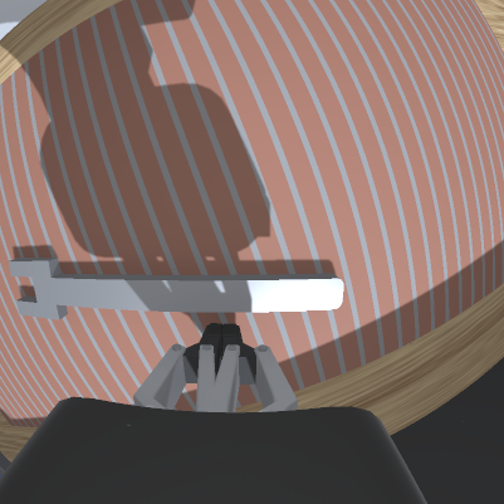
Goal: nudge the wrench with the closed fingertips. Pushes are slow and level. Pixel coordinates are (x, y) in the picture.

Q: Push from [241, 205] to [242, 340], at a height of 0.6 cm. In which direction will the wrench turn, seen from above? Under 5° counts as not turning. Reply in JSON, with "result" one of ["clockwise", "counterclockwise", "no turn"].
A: {"result": "clockwise"}

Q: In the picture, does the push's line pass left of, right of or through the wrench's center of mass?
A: Right of it

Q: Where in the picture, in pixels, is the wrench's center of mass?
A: [133, 292]
